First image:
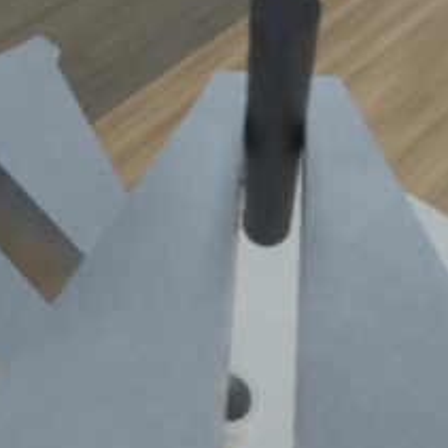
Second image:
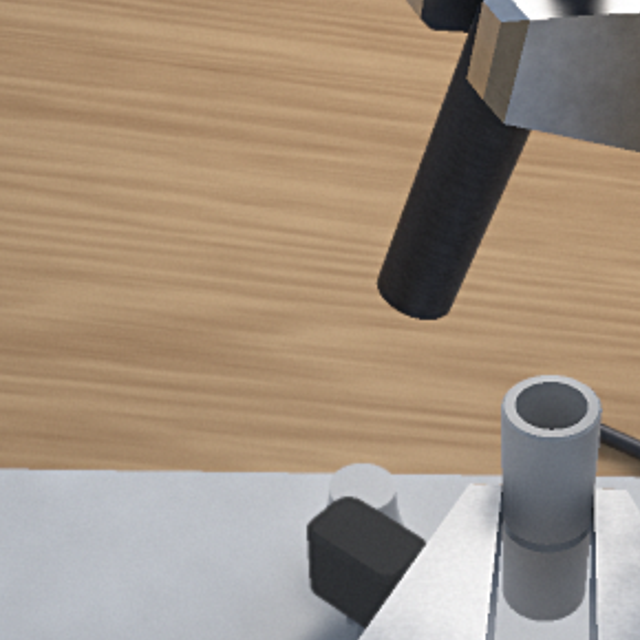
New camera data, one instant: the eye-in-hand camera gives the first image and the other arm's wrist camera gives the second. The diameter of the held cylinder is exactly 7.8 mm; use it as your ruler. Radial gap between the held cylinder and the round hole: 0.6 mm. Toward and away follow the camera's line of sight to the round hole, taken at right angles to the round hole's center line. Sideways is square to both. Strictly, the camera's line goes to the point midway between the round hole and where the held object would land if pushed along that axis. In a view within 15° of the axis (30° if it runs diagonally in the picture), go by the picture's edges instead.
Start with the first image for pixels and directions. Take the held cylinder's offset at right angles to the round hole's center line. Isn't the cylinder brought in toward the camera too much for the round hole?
No
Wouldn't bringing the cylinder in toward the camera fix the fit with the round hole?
Yes
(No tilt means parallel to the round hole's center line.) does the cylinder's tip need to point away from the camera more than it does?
no
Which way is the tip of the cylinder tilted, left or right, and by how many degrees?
Right, 7 degrees
